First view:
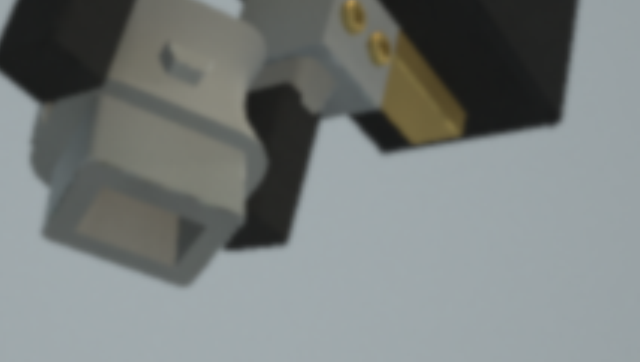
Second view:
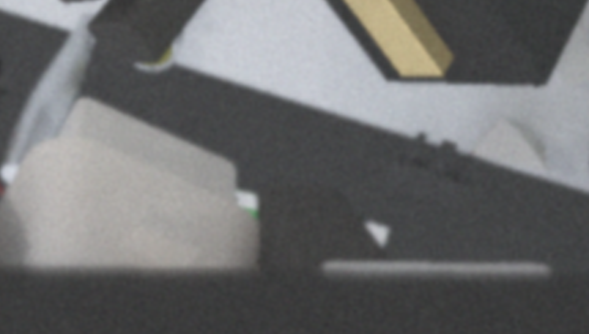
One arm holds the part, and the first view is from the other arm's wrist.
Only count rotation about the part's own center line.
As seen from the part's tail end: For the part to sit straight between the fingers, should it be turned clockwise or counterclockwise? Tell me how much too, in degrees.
25.0° counterclockwise
